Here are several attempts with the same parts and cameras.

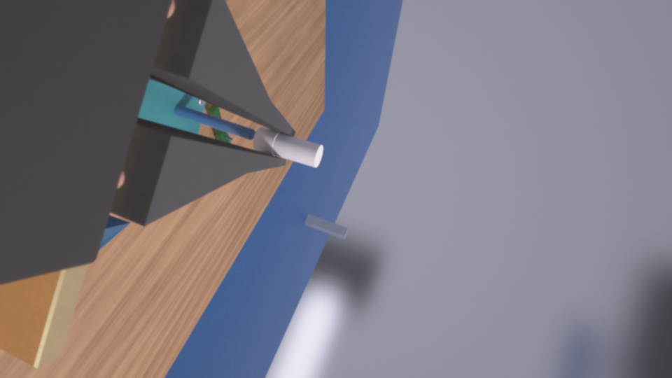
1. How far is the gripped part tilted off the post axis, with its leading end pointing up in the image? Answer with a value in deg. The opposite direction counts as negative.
-2

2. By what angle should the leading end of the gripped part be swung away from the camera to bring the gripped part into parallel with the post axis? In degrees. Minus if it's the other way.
0

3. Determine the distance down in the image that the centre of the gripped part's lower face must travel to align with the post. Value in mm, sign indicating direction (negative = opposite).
-1

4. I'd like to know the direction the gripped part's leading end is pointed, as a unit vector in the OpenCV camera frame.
[-0.94, -0.29, 0.18]

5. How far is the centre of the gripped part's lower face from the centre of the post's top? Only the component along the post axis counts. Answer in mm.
4 mm

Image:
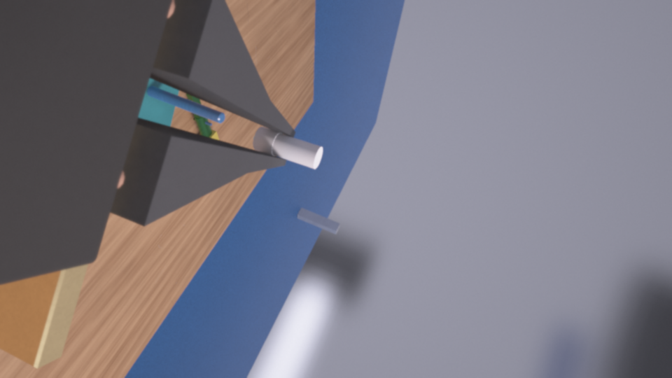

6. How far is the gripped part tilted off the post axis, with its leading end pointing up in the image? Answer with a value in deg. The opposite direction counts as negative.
-3

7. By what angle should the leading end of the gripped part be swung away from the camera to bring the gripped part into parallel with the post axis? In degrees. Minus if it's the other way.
-1

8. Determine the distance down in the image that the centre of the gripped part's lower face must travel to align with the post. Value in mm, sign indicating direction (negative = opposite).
-3

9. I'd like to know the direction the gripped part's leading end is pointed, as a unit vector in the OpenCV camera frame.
[-0.93, -0.32, 0.18]

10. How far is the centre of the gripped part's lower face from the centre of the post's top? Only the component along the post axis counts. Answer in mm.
24 mm

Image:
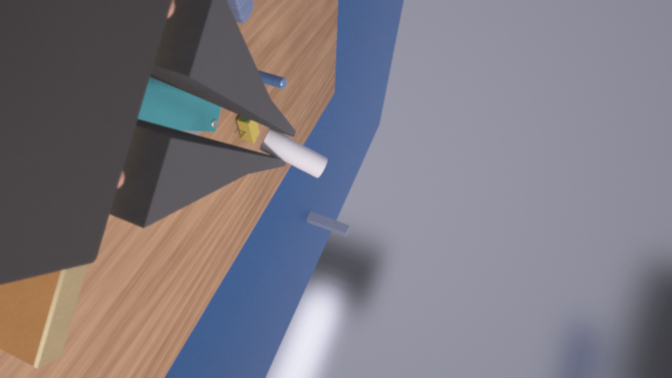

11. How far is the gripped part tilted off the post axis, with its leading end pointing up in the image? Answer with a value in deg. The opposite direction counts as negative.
12

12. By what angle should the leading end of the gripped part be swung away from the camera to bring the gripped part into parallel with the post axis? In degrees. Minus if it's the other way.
23

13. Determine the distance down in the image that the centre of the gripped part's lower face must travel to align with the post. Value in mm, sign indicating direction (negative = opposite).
-29

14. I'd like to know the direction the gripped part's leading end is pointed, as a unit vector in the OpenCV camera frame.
[-0.86, -0.44, -0.25]

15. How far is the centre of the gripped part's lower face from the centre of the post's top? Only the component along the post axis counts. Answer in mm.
3 mm

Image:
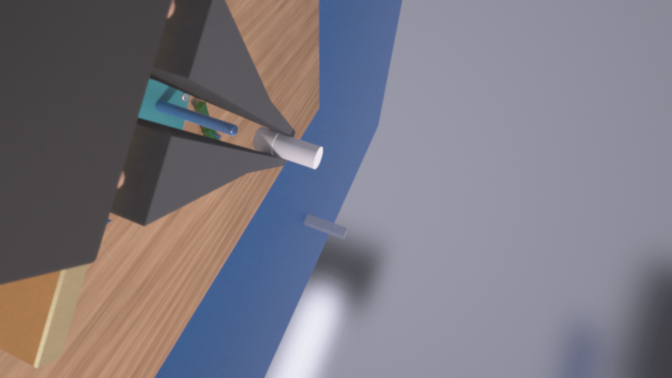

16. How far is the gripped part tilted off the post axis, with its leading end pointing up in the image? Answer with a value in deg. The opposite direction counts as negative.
0

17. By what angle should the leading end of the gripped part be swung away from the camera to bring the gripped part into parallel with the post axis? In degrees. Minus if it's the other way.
0

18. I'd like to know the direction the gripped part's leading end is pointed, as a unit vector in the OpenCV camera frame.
[-0.93, -0.32, 0.18]

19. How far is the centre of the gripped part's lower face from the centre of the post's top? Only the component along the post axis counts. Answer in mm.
12 mm

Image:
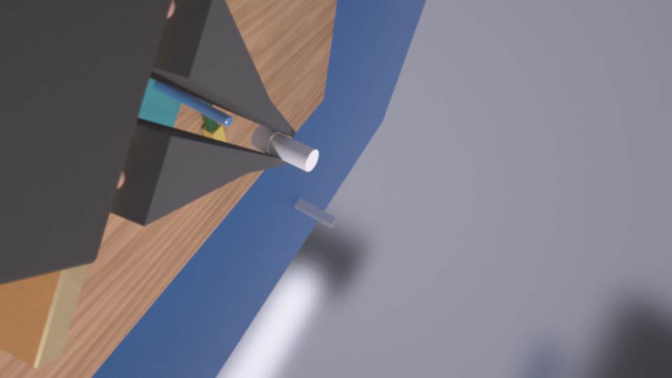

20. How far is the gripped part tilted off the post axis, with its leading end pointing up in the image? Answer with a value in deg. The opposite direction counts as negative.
-3

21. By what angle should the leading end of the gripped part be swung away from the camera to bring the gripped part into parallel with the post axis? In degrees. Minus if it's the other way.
-10

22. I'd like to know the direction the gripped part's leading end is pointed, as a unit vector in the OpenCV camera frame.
[-0.85, -0.41, 0.32]

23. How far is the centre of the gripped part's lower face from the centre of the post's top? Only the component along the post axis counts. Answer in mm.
16 mm

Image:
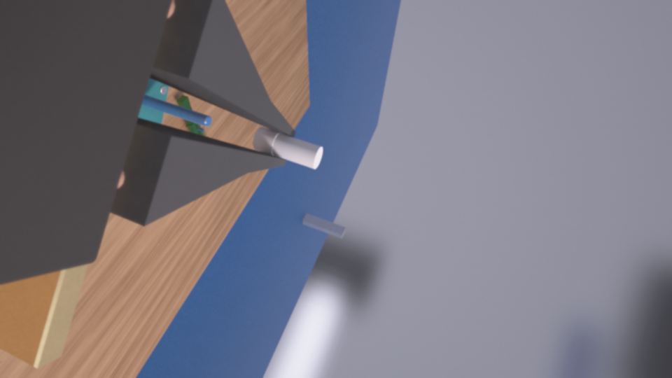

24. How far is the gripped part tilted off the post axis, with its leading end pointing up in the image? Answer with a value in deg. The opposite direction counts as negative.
0

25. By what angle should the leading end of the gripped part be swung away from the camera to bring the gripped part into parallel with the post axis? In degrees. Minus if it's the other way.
0

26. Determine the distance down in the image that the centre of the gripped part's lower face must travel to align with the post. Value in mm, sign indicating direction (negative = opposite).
0

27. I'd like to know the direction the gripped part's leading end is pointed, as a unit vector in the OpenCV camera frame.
[-0.93, -0.32, 0.18]

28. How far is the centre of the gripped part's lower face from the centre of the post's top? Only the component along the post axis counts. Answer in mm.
29 mm

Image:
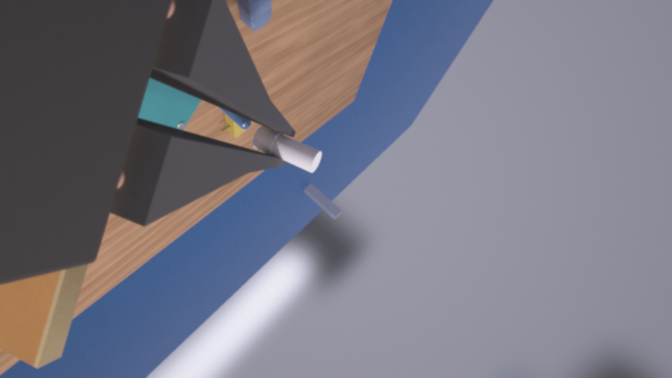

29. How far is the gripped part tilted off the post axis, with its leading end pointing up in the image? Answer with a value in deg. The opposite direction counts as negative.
-17

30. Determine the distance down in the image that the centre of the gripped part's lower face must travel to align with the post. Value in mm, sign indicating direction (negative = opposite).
0

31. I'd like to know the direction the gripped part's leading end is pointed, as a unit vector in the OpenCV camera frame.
[-0.89, -0.41, 0.18]

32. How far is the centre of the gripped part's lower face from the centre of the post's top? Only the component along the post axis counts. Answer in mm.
8 mm

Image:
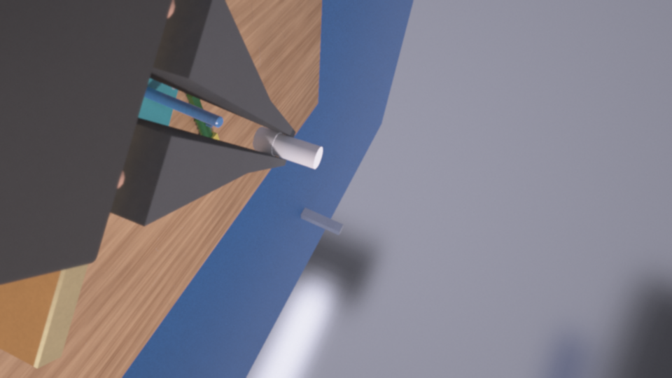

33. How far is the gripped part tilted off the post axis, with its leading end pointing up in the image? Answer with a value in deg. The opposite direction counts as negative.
-4

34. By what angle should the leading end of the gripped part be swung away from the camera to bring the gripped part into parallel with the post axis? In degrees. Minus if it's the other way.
0

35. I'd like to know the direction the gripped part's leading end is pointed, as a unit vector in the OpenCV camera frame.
[-0.93, -0.32, 0.18]

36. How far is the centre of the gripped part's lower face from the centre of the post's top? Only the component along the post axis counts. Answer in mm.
21 mm
